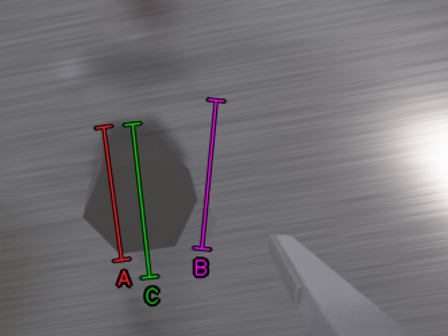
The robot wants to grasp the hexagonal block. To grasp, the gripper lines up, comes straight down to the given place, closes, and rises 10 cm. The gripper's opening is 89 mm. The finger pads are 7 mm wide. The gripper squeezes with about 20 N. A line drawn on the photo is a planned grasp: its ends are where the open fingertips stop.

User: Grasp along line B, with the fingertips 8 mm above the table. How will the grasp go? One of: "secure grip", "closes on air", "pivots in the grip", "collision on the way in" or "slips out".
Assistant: closes on air
